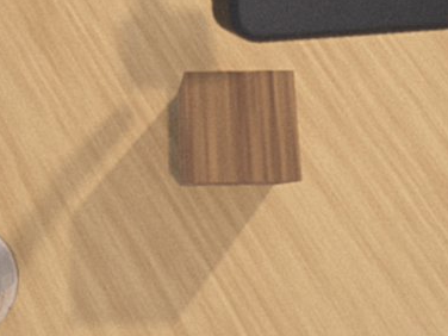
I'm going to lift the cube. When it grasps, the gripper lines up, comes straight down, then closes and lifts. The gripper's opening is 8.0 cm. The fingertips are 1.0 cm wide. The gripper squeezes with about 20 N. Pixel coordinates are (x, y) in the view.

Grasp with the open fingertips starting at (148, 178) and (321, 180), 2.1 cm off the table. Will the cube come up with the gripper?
Yes.
